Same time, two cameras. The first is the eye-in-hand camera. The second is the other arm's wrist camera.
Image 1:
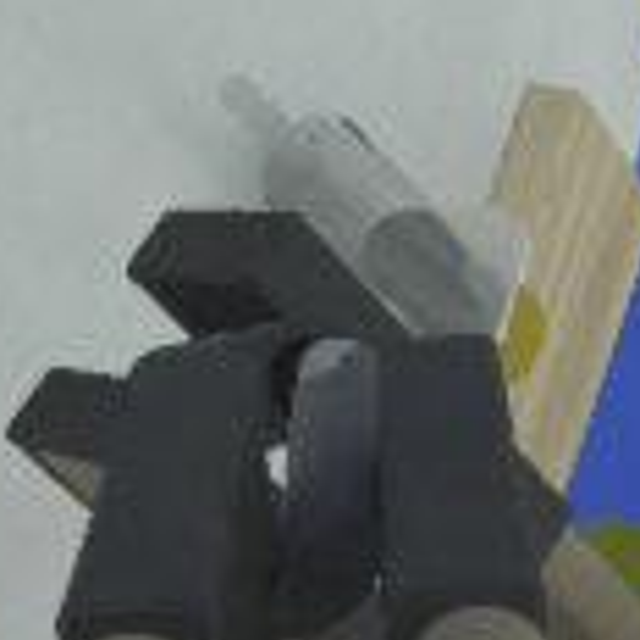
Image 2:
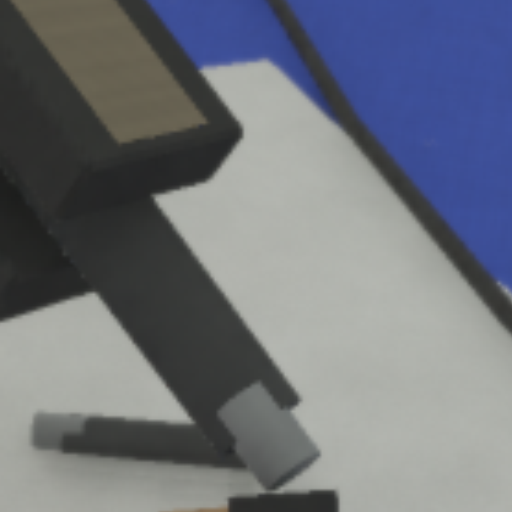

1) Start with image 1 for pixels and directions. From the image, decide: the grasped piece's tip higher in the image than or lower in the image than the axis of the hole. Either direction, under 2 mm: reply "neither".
neither
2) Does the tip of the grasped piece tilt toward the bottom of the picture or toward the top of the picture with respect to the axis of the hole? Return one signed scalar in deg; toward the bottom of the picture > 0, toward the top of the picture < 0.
-16
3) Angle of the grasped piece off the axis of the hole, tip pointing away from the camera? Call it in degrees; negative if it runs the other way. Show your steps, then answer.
Tip at [337, 375]
30 mm back along its center line: [331, 519]
If it were straight, that would be at [546, 344]
The difference has a component of 201.3 px nearer to the camera
At about 14.41 px/mm, that's 201.3 / 14.41 = 14.0 mm
Its tail end leans asin(14.0 / 30) = 28° that way, so its tip points further from the camera
Answer: 28
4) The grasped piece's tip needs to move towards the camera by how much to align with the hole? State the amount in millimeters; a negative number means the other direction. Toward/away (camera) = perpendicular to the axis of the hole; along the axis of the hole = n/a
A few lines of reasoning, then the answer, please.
Image 1: tip at [337, 375], hole at [308, 381]
Image 2: tip at [294, 472], hole at [282, 493]
Let g be the gap along the axis, d the offset away from image 1's camera, and s the offset downward in image 1
s ≈ -0.1 mm
In image 1 it looks 2.2 mm out along the axis: 0.42 g + 0.91 d = 2.2
In image 2 it looks 1.7 mm out along the axis: 1.0 g = 1.7
Solving: g = 1.7 mm, d = 1.6 mm
Answer: 1.6
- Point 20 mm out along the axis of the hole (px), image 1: [435, 362]
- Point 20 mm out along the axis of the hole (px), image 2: [264, 261]
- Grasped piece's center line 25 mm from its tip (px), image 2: [123, 244]
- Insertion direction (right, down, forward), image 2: [0.07, 1.00, 0.06]
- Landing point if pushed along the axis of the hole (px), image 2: [295, 492]
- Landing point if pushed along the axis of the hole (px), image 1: [327, 377]
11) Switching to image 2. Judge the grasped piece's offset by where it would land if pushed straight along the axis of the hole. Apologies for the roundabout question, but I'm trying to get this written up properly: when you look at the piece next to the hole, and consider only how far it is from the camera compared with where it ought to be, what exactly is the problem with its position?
It's too close to the camera
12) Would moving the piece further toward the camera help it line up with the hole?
No
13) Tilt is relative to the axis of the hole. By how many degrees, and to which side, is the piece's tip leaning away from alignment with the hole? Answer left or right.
32 degrees, right
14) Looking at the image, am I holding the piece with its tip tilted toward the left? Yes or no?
No
